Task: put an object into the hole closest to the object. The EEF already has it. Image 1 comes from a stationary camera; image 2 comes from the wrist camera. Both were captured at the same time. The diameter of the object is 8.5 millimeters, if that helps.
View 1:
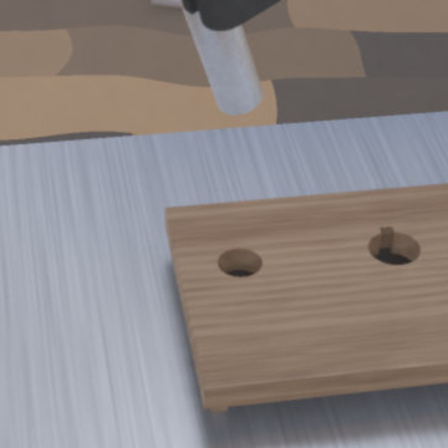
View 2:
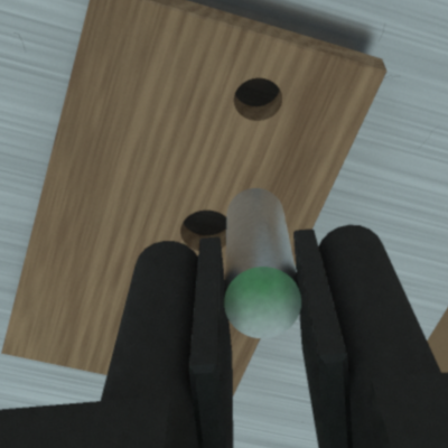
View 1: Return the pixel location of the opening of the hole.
(240, 262)

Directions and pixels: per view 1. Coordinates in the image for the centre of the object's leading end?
(240, 98)

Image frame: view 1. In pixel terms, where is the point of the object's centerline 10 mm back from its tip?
(225, 54)

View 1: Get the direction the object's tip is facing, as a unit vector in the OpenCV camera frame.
[0.26, 0.51, 0.82]

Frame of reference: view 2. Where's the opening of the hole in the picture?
(258, 99)

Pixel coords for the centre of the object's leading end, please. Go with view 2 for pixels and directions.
(255, 215)

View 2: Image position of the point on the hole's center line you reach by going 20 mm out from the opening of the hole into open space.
(263, 155)

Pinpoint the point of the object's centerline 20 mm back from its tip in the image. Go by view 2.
(259, 263)

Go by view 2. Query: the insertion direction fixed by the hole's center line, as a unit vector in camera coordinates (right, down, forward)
[-0.02, -0.53, 0.85]

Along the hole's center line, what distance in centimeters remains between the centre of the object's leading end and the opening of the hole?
4.01 cm

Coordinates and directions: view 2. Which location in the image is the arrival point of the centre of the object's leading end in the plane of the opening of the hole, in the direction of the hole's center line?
(245, 89)

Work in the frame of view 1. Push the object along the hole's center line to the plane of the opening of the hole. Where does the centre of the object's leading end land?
(236, 272)

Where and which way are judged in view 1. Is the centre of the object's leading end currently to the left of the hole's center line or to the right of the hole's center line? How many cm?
0.08 cm left

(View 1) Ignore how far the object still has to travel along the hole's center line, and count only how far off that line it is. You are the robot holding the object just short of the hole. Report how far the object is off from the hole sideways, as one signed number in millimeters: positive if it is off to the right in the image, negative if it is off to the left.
-0.8 mm

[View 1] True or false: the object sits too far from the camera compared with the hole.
False

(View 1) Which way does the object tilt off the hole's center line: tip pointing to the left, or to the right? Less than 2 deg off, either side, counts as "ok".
Right

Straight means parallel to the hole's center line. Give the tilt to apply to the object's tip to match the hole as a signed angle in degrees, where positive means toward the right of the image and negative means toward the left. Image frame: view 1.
-16°

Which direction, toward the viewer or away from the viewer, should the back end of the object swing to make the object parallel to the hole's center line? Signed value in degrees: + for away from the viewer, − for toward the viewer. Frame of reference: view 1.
11

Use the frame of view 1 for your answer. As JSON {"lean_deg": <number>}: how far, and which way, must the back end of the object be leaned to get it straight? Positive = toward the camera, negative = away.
{"lean_deg": -11}

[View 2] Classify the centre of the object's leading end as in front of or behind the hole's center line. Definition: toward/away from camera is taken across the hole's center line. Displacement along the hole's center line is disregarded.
In front

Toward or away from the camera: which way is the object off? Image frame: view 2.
Toward the camera
